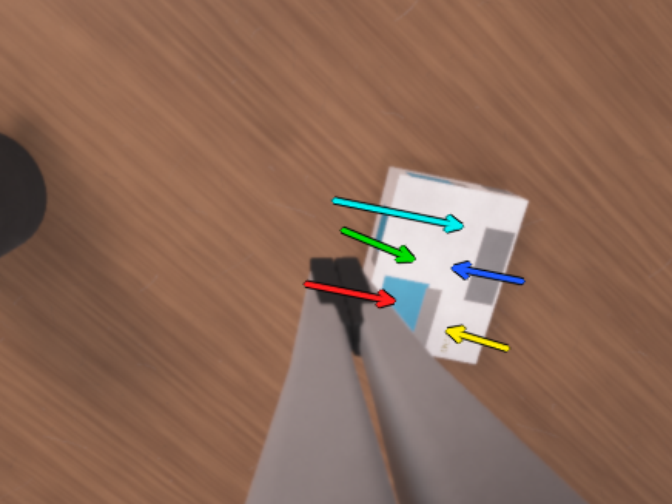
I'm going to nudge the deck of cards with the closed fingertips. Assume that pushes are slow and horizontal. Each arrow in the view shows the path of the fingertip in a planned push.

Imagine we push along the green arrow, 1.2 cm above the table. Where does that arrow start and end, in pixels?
From (343, 230) to (411, 258)

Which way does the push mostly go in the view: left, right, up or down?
right

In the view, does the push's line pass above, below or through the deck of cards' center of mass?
Through it

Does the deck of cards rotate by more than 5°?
No
